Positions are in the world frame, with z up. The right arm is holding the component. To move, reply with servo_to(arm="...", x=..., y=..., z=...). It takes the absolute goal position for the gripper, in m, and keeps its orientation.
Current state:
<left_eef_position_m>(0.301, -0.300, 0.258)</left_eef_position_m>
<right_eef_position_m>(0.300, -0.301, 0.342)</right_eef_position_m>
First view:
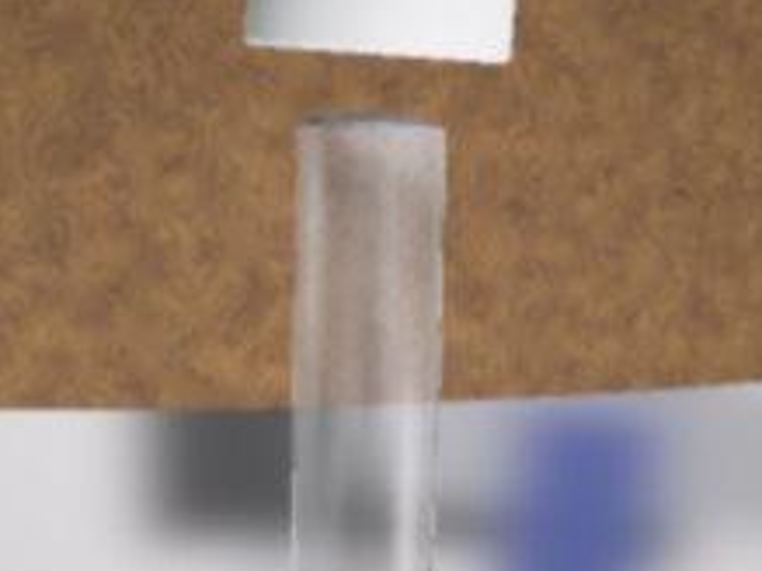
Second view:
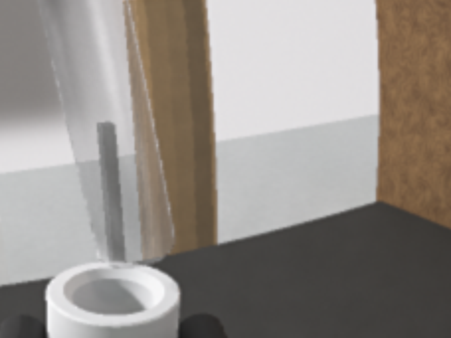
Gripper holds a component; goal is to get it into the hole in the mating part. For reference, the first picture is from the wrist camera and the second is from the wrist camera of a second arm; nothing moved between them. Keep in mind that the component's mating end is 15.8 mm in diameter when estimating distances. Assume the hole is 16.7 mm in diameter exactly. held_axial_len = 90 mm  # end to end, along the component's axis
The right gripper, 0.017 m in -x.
servo_to(arm="right", x=0.283, y=-0.301, z=0.342)
